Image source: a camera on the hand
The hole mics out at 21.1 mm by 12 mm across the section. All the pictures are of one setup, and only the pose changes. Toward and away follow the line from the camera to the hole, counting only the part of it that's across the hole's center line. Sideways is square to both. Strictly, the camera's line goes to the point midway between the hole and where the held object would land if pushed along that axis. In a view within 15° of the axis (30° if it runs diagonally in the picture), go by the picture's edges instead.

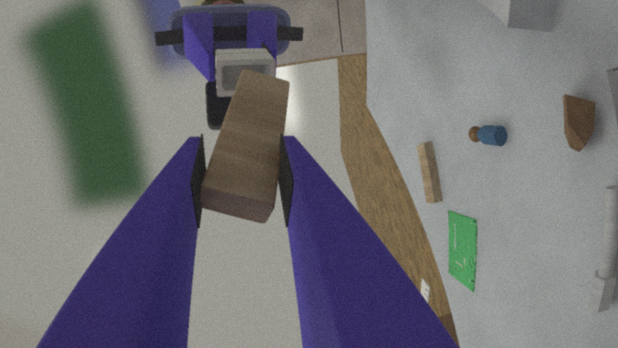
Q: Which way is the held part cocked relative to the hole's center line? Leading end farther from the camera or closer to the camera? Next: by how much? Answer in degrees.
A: 7° closer
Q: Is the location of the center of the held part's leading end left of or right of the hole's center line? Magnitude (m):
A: 0.0058 m right
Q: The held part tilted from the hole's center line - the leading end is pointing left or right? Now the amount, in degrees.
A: 20° right
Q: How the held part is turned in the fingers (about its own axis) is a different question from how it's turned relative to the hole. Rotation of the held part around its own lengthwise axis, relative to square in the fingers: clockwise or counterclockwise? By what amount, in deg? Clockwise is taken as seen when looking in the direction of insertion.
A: 11° clockwise
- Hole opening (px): (245, 77)

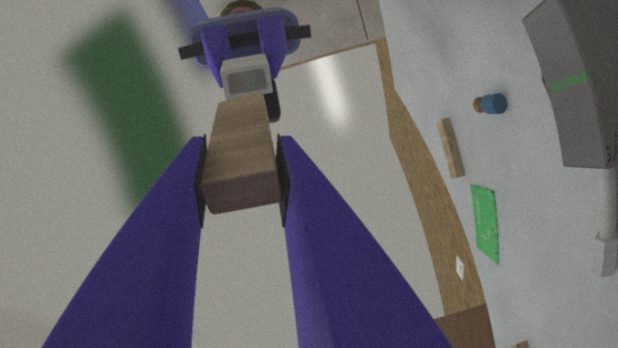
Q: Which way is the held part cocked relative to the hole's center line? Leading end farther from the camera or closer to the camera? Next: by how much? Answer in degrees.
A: 3° farther
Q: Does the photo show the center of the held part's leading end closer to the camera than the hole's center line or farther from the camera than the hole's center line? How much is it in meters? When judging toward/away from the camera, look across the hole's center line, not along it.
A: 0.0003 m farther
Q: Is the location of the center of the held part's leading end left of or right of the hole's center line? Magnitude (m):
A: 0.0024 m left
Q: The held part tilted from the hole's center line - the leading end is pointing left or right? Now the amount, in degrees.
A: 1° right
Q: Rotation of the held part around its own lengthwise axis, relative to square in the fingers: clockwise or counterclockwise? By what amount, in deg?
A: 14° counterclockwise
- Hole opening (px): (246, 81)

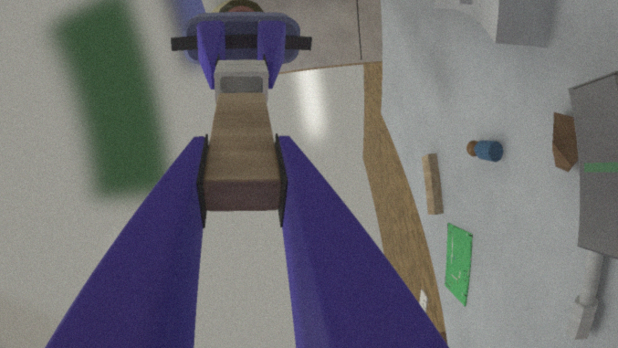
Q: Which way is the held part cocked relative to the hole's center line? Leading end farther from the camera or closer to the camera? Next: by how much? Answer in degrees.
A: 0°
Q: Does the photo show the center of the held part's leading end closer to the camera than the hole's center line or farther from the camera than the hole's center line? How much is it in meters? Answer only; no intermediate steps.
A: 0.0000 m
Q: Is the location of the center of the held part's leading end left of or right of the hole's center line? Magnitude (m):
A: 0.0000 m
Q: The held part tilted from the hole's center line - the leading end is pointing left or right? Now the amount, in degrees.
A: 0°
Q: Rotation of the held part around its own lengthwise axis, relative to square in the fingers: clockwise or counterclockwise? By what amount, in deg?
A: 0°
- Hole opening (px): (241, 88)

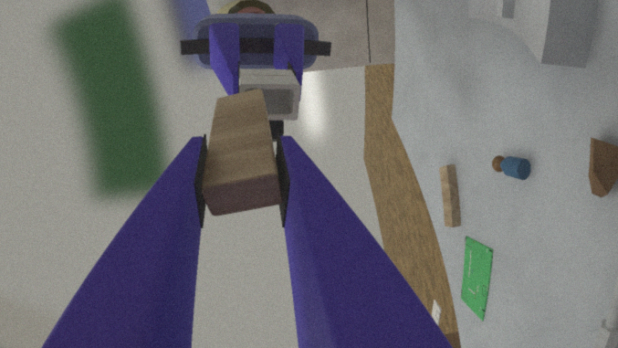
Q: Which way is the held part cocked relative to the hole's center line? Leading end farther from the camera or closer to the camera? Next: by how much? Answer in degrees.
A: 0°
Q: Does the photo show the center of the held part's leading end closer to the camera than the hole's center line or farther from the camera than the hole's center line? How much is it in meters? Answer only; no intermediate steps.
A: 0.0014 m closer
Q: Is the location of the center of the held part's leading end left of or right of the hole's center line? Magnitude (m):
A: 0.0122 m left
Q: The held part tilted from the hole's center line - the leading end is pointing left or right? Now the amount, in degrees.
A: 0°
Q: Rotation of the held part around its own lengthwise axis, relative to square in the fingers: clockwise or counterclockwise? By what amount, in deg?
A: 14° counterclockwise
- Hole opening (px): (269, 102)

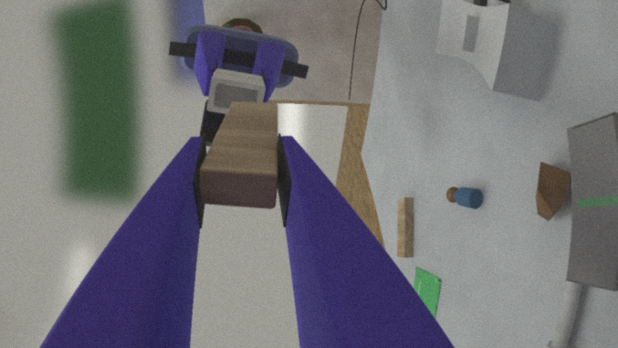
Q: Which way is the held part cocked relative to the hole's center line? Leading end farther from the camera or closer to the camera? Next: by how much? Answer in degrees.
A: 1° farther
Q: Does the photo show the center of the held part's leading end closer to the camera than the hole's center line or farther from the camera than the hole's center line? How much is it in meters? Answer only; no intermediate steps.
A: 0.0021 m farther
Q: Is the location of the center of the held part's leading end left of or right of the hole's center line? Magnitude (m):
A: 0.0084 m right
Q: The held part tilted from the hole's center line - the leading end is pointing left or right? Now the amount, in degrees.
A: 6° right
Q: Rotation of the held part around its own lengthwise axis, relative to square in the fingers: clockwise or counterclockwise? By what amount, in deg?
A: 1° clockwise
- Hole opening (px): (235, 98)

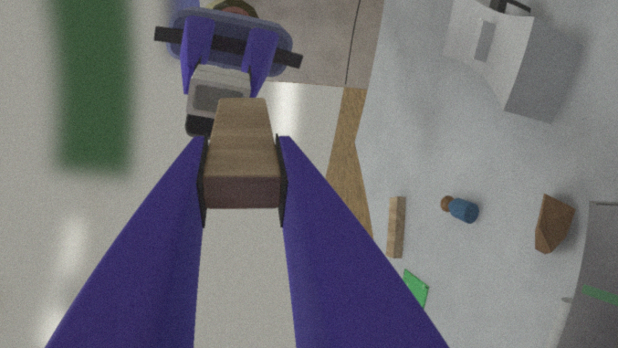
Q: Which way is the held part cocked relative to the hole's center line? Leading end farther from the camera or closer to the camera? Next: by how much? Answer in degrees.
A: 3° farther
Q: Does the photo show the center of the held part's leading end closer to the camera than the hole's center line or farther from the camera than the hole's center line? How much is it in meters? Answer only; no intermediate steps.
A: 0.0018 m farther
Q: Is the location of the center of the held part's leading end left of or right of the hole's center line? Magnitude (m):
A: 0.0111 m right
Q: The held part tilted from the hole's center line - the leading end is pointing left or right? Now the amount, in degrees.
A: 1° right
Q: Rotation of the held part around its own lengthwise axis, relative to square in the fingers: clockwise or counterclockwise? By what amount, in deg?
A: 0°
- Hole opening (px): (217, 101)

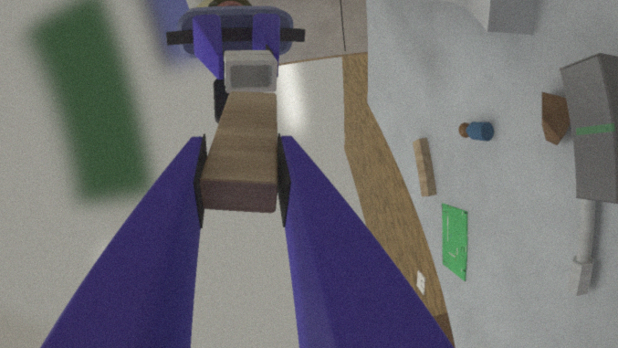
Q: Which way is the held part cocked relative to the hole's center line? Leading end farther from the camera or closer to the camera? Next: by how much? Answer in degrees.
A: 3° farther
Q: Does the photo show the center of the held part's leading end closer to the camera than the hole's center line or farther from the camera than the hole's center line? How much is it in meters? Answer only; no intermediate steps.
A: 0.0024 m farther
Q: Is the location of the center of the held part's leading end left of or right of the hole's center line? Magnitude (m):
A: 0.0032 m left
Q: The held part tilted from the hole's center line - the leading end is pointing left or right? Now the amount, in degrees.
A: 10° right
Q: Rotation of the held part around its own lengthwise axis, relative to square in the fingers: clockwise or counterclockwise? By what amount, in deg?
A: 0°
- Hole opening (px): (251, 76)

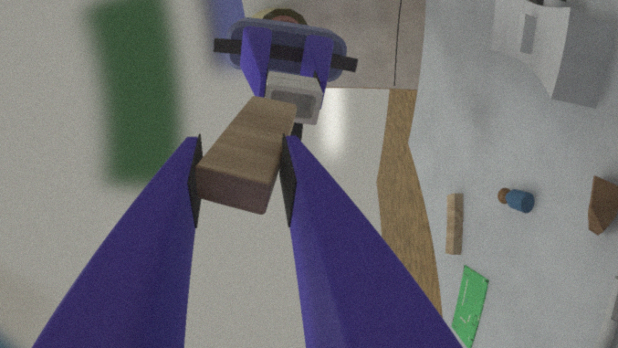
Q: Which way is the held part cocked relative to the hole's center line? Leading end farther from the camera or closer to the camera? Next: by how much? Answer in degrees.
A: 3° farther
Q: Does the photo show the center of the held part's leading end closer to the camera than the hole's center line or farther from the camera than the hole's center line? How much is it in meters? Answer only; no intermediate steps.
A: 0.0017 m closer
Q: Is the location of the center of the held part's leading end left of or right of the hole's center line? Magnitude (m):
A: 0.0090 m left
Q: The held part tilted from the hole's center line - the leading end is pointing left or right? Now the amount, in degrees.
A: 9° right
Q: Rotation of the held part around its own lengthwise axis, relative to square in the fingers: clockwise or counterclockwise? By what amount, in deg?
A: 6° clockwise
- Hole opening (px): (292, 105)
